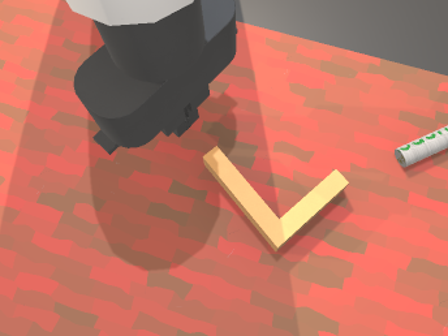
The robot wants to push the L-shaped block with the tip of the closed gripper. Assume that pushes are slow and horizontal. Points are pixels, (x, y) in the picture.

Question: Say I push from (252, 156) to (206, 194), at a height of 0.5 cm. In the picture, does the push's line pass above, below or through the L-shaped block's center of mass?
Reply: Above it

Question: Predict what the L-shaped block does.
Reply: It slides, and turns counterclockwise by about 35° (seen from above).
